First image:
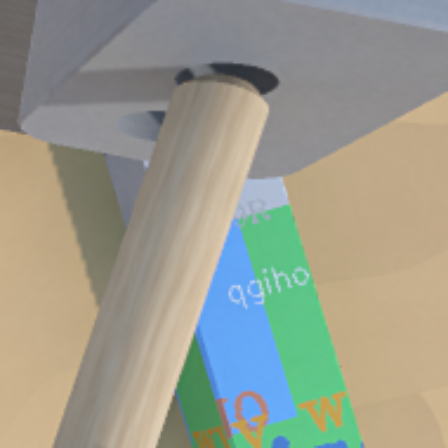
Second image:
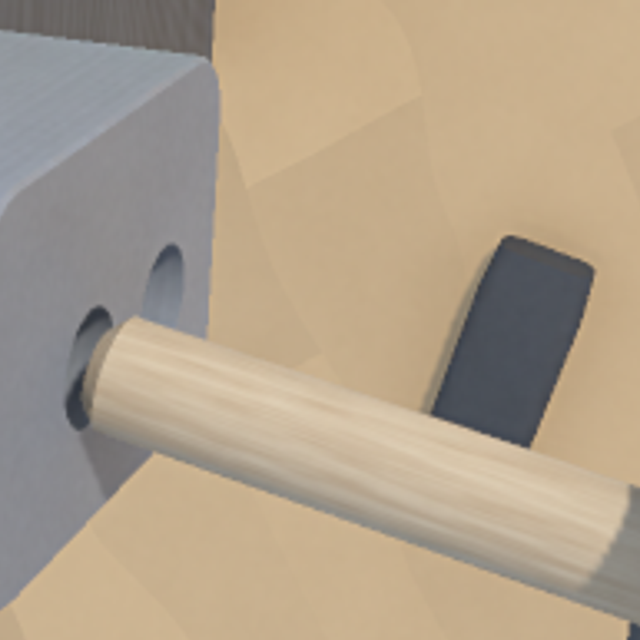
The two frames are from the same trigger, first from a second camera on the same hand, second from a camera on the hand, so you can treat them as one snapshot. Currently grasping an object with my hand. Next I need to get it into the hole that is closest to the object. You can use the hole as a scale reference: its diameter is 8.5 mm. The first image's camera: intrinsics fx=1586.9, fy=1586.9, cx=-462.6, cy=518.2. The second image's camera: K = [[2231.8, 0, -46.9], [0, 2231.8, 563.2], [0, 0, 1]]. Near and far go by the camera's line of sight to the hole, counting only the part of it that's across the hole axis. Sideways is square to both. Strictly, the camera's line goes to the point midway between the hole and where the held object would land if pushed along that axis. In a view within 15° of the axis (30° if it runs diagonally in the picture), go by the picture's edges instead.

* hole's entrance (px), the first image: (226, 81)
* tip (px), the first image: (225, 88)
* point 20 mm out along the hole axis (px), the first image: (190, 304)
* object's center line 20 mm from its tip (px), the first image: (152, 302)
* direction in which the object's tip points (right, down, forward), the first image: [0.34, -0.94, 0.05]
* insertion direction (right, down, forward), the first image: [0.18, -0.98, 0.06]
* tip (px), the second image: (99, 368)
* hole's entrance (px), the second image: (89, 368)
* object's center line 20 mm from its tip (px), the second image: (383, 467)
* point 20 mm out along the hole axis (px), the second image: (380, 423)
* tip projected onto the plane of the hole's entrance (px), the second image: (90, 366)
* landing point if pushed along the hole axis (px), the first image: (226, 82)
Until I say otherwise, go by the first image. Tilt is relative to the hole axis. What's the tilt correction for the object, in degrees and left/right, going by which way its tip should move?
9° left
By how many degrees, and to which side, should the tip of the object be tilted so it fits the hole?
9° to the left
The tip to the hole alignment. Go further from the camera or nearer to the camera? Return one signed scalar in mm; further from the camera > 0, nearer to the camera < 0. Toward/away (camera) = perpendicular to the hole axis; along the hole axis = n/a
0
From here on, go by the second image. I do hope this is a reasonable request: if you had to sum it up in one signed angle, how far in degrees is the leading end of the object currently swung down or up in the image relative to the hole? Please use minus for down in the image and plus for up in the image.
+8°
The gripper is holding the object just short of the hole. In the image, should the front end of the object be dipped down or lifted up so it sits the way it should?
down
